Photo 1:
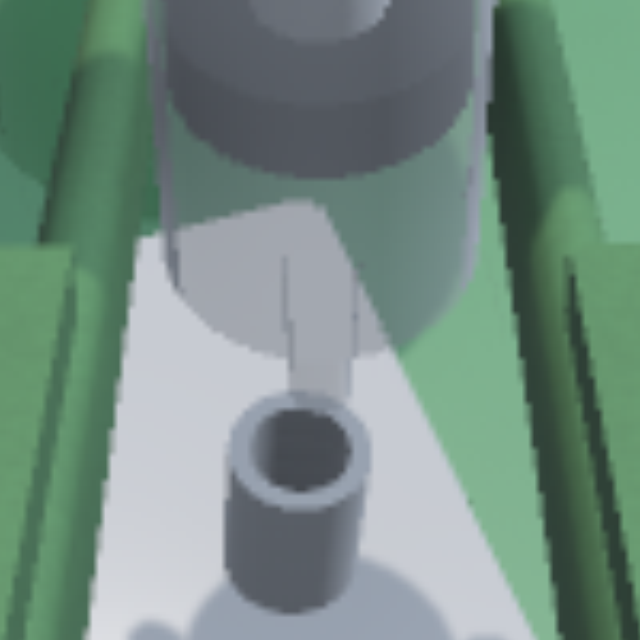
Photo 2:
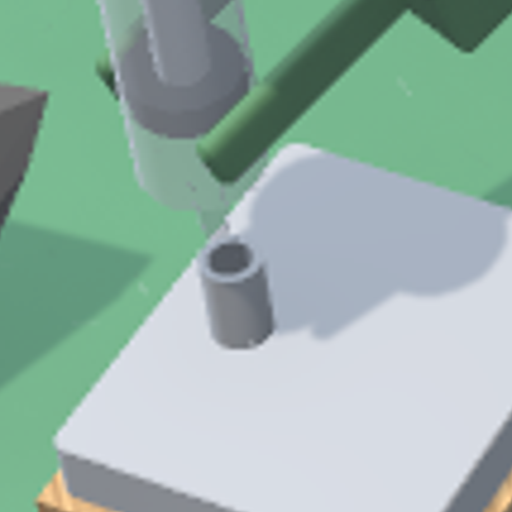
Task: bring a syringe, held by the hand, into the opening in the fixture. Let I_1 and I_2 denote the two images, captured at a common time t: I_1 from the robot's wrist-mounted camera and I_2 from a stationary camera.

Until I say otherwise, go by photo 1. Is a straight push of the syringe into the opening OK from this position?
No. Tilt the syringe's upper end 4° right and 3° to the near side, pivoting on its bottom. Move the syringe 1.1 mm left and 1.0 mm to the near side. Then push it straight in.
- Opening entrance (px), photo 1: (300, 449)
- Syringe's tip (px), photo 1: (321, 391)
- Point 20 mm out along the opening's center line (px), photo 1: (316, 282)
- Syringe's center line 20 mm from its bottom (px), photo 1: (320, 200)
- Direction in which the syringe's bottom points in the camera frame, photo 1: [0.00, 0.78, 0.62]
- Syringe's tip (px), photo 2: (216, 230)
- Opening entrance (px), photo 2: (230, 258)
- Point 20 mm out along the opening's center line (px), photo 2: (214, 167)
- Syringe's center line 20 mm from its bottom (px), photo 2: (199, 145)
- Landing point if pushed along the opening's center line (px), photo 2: (221, 258)
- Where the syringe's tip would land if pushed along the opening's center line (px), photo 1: (316, 439)
